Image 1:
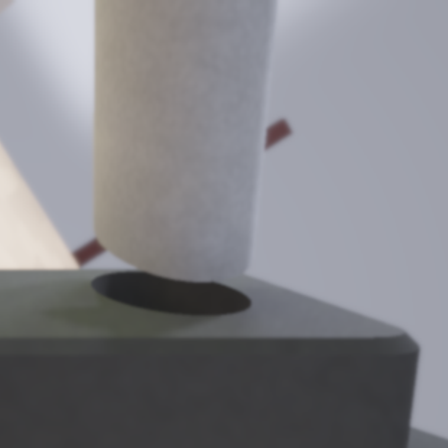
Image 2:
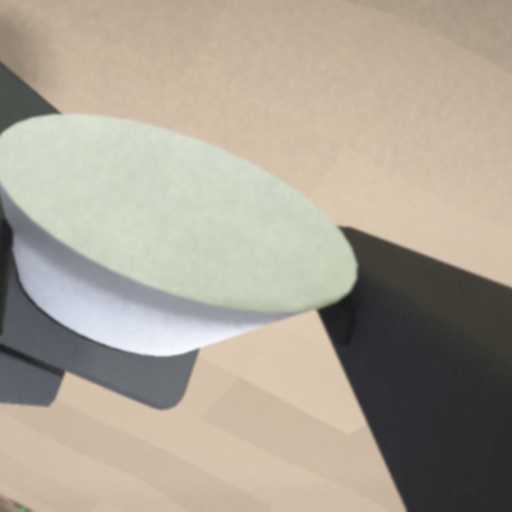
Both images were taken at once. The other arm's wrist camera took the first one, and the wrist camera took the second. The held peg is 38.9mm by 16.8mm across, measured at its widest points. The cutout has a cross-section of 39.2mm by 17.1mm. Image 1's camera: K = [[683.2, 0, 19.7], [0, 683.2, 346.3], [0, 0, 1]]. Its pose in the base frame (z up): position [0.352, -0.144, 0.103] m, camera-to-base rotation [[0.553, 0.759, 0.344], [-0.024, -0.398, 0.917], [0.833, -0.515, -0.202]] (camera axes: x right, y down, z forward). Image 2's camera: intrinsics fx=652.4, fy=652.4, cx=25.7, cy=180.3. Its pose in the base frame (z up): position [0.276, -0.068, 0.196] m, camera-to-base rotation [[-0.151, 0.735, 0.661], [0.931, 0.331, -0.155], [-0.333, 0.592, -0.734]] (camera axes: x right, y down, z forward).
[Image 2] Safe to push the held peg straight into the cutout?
Not yet. Tilt the held peg's rear end 9 degrees right and 6 degrees down in the image, pivoting on its tip. Then push it straight in.

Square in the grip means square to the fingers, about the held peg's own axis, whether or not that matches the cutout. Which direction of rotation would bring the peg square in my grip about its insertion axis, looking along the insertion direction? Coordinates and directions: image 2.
Counterclockwise

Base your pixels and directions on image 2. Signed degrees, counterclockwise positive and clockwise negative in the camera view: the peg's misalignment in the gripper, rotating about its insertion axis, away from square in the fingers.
-21°
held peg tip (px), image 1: (165, 232)
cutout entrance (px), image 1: (163, 288)
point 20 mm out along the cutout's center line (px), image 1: (171, 114)
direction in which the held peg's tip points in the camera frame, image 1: [0.04, 0.92, 0.39]
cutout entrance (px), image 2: (101, 301)
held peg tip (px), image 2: (108, 300)
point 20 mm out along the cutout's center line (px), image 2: (126, 298)
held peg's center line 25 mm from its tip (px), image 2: (122, 280)
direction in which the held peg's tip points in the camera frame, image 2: [0.03, 0.31, 0.95]
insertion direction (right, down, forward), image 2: [-0.12, 0.21, 0.97]
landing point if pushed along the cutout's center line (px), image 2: (101, 301)
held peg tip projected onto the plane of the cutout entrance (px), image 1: (163, 288)

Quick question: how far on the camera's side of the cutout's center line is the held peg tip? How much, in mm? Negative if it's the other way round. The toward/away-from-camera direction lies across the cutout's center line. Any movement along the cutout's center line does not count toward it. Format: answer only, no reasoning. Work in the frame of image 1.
0.0
